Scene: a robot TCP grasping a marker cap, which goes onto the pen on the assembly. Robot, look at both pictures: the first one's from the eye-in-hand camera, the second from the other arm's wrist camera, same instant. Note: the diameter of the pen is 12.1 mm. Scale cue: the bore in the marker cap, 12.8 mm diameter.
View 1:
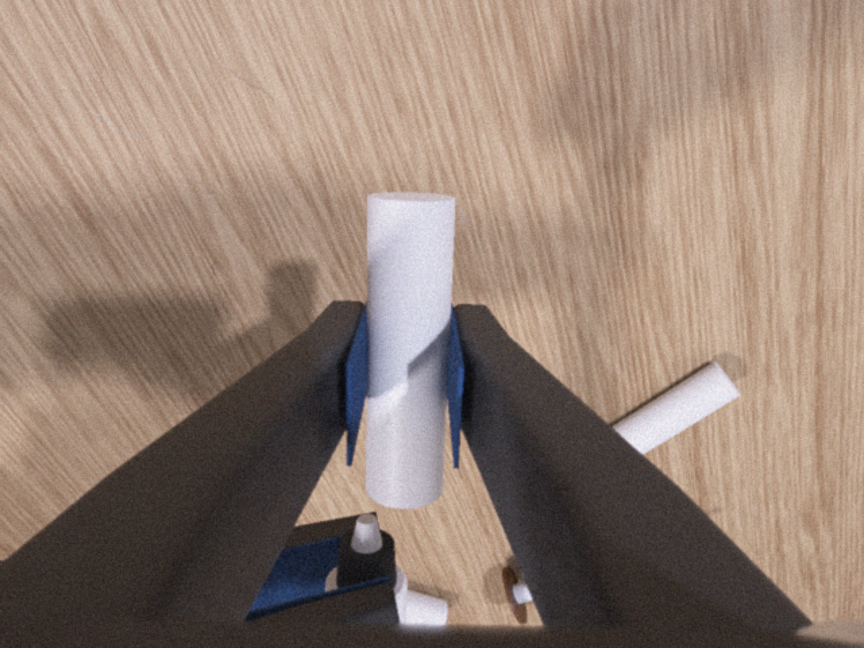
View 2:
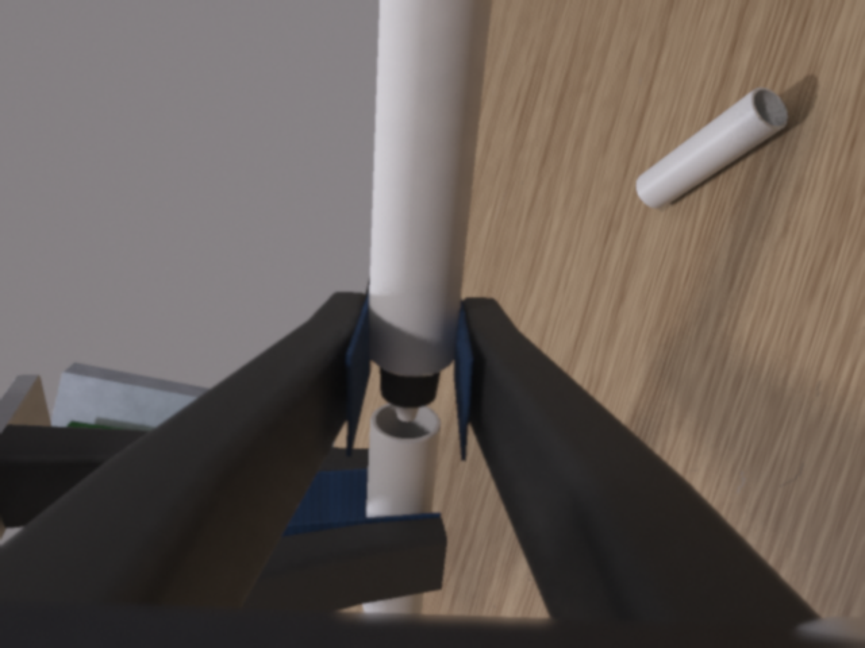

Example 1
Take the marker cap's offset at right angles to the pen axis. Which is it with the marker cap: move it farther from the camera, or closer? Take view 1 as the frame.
Move it closer to the camera, 1 mm.
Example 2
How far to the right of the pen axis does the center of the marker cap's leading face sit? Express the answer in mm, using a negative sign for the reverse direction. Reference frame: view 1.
7
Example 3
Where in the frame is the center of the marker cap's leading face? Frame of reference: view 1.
(404, 488)
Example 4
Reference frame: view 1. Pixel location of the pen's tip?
(367, 519)
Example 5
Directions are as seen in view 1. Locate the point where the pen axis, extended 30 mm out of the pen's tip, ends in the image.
(367, 374)
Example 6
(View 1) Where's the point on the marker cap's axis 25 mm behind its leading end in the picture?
(407, 366)
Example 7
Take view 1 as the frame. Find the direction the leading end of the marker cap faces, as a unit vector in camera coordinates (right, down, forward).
[-0.03, 0.96, 0.29]
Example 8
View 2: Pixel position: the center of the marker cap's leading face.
(406, 420)
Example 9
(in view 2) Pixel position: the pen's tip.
(406, 416)
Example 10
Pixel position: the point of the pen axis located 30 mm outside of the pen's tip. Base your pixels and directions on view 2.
(398, 529)
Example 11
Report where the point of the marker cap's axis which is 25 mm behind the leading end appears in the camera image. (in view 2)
(399, 510)
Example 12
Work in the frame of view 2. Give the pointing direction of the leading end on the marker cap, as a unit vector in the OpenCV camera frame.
[0.08, -0.89, -0.46]
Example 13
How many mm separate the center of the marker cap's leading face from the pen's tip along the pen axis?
6 mm
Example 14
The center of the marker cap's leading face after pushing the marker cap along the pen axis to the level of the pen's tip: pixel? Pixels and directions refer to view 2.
(407, 395)
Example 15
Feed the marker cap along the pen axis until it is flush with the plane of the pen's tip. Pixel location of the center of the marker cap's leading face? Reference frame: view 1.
(403, 516)
